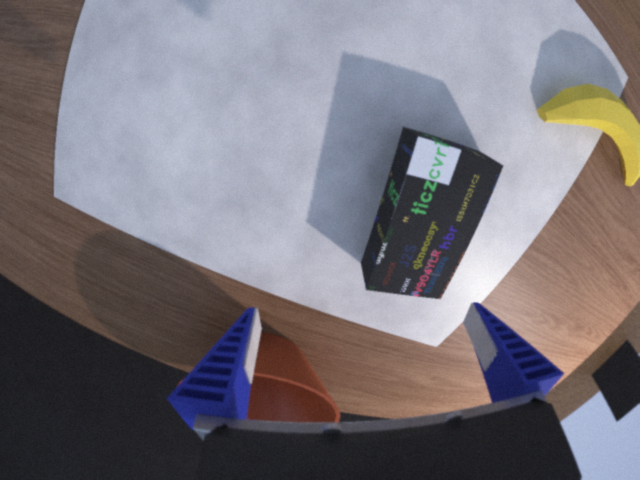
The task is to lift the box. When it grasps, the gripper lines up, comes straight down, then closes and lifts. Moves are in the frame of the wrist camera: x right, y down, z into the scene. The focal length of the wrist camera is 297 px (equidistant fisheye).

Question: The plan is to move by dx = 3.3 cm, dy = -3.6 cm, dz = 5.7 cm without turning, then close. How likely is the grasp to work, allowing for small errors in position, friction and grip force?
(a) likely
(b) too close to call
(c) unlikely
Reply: b
